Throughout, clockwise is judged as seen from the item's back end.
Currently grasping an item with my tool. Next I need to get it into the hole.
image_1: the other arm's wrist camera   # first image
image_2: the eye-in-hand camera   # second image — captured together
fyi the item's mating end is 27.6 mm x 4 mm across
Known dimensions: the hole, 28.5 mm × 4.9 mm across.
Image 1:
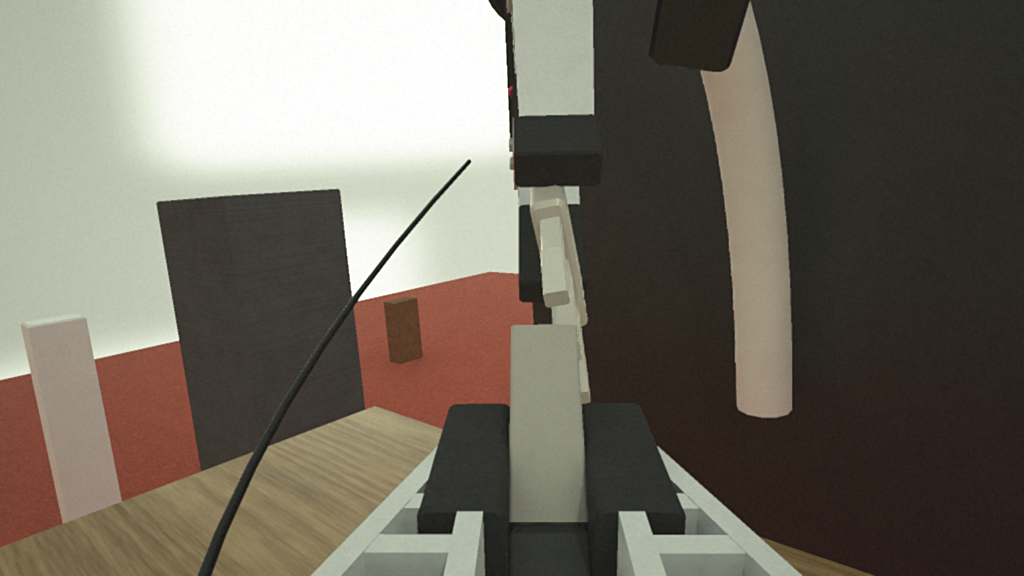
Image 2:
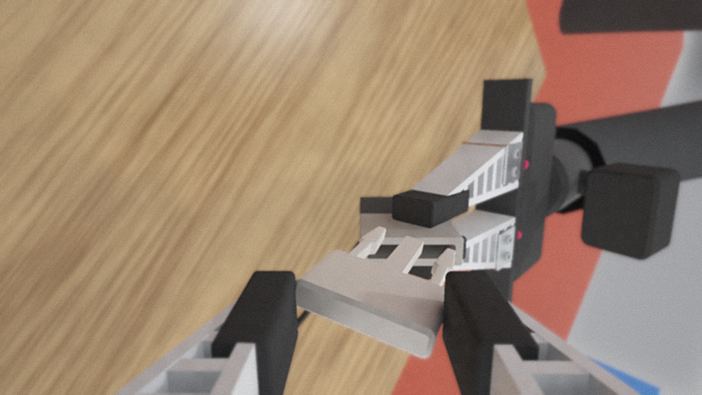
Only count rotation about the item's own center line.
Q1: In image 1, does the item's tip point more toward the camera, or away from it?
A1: toward
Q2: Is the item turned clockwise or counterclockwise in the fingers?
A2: clockwise
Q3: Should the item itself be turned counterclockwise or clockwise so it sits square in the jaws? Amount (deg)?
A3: 11° counterclockwise
